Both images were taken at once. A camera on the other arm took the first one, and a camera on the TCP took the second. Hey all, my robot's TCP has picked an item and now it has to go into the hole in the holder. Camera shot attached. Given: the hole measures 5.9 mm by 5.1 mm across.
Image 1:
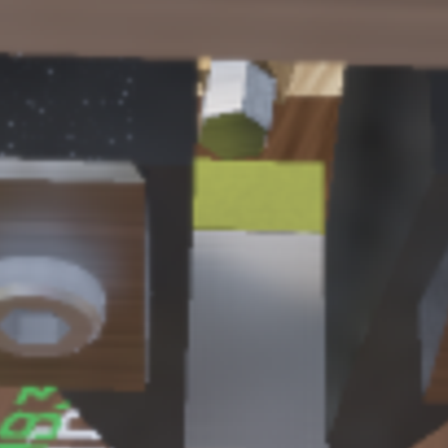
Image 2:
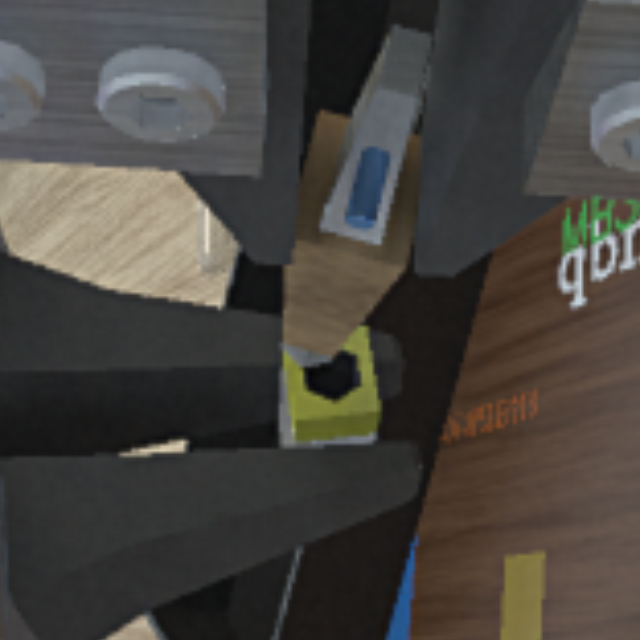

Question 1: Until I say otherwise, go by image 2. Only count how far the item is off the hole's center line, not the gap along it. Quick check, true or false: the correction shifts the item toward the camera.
True
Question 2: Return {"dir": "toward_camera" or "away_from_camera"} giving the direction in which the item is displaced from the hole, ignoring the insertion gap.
{"dir": "away_from_camera"}
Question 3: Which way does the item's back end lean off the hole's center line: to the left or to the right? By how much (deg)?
5 degrees right
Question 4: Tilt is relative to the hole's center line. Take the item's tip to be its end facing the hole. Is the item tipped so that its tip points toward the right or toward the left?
Its tip points toward the left.
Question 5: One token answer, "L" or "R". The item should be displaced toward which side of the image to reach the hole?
R
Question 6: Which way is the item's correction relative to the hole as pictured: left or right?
Right
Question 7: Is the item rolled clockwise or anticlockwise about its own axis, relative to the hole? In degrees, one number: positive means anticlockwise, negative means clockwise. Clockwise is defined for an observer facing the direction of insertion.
-21
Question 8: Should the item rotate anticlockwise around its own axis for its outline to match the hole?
yes
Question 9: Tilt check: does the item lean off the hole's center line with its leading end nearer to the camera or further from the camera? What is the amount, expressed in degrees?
4 degrees further
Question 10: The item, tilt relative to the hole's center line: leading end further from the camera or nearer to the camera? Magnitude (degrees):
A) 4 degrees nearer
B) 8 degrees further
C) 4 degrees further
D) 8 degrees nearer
C
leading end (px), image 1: (233, 136)
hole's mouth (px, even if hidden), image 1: (255, 197)
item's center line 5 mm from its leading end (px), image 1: (239, 88)
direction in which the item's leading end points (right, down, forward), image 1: [-0.12, 0.80, -0.59]
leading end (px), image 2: (309, 341)
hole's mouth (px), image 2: (331, 372)
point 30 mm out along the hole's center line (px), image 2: (350, 226)
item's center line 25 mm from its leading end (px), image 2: (345, 236)
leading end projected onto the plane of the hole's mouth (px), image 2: (307, 358)
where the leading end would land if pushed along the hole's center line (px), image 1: (232, 178)
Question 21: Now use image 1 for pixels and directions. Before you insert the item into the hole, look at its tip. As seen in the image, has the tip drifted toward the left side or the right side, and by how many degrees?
The left side, 4 degrees
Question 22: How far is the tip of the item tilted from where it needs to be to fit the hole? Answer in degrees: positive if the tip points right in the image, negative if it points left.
-4°
